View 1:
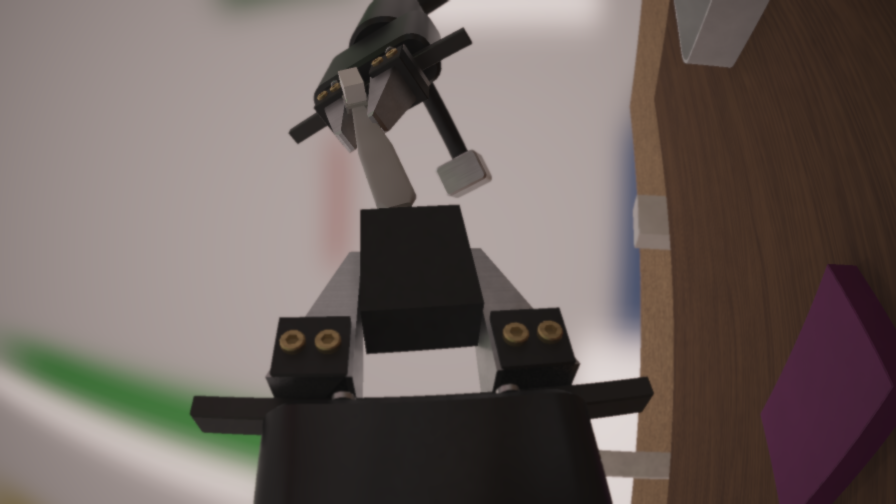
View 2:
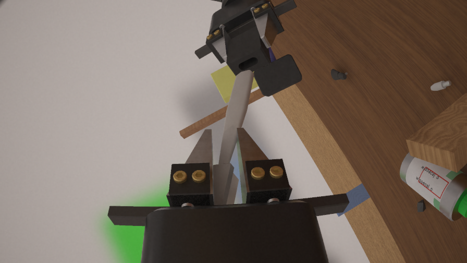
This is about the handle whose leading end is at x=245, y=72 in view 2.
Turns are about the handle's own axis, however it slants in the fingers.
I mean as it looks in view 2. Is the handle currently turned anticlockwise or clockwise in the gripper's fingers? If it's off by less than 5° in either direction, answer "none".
Anticlockwise

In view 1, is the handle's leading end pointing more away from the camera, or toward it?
Toward

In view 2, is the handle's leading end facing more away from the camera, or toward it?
Away
